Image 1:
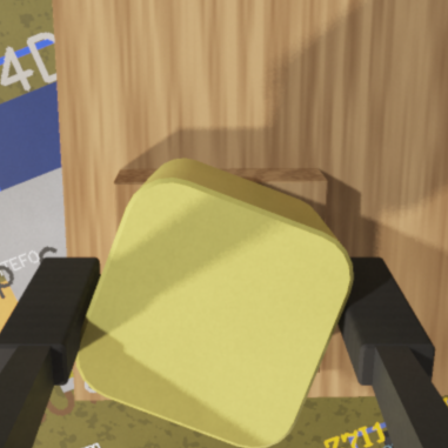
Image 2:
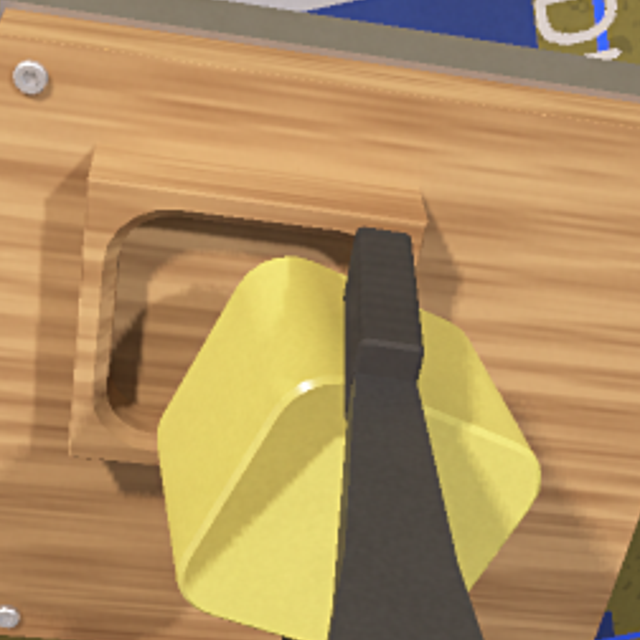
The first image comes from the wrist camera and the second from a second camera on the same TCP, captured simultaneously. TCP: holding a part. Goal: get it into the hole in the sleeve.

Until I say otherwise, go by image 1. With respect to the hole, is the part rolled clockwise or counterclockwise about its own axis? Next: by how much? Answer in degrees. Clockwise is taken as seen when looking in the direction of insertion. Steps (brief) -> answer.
Across its leading end, its midline runs from (134, 232) to (296, 293)
Matched to the hole, that would run from (129, 262) to (302, 263)
So it's rolled about 21° clockwise
Answer: 21° clockwise

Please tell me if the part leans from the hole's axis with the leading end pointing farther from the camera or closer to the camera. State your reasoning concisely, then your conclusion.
If it were straight, the part would be seen about 23° from end-on
It's seen about 15° from end-on
Its back end leans 23 - 15 = 8° closer to the camera, so its leading end points farther from the camera
Answer: farther

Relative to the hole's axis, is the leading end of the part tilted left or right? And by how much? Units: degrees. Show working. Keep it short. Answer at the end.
Leading end at (215, 263)
30 mm back along its center line: (213, 311)
If it were straight, that would be at (220, 334)
The difference has a component of 5.6 px left
At about 6.07 px/mm, that's 5.6 / 6.07 = 0.9 mm
Its back end leans asin(0.9 / 30) = 2° that way, so its leading end points right
Answer: 2° right

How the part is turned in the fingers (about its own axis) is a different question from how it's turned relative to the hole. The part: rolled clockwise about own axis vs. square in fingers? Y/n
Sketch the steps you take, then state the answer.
Across its leading end, its midline runs from (134, 232) to (296, 293)
Square in the fingers, that would run from (129, 262) to (302, 263)
So it's rolled about 21° clockwise
Answer: yes

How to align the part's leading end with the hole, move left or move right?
right

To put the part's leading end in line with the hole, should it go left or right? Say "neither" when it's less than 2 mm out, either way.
neither

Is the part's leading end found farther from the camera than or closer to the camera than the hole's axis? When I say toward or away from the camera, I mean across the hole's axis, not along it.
closer

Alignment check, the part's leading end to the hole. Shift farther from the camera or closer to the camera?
farther

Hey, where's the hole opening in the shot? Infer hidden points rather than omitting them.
(220, 282)

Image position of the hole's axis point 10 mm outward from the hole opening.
(222, 301)

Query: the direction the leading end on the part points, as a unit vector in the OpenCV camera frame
[0.02, -0.09, 1.00]

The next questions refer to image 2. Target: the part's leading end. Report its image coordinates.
(315, 395)

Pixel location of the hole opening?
(240, 345)

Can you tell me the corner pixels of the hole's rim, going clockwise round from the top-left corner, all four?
(121, 215), (388, 249), (344, 460), (101, 436)

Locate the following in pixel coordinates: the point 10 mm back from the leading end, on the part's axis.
(328, 433)

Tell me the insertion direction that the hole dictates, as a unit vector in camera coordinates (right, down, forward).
[-0.08, -0.54, 0.84]

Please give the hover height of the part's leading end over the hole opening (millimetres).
14.3

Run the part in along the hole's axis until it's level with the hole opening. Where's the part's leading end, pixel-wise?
(311, 345)

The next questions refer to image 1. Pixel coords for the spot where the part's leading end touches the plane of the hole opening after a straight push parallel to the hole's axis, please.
(214, 239)
